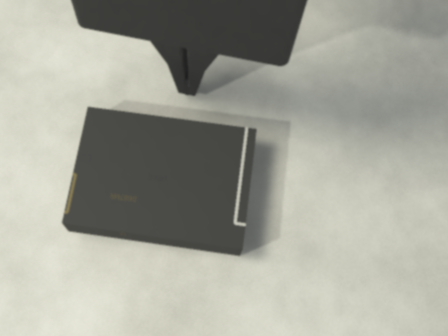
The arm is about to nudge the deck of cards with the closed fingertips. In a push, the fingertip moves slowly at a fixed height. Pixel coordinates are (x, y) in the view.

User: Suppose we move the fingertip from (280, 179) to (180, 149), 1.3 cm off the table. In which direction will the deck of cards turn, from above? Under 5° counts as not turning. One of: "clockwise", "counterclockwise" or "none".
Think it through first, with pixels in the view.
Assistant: In the view, it goes mostly left.
The center of mass is at (162, 180).
The push's line passes above the center of mass.
Pushing left, above the center of mass, turns it counterclockwise.
Answer: counterclockwise
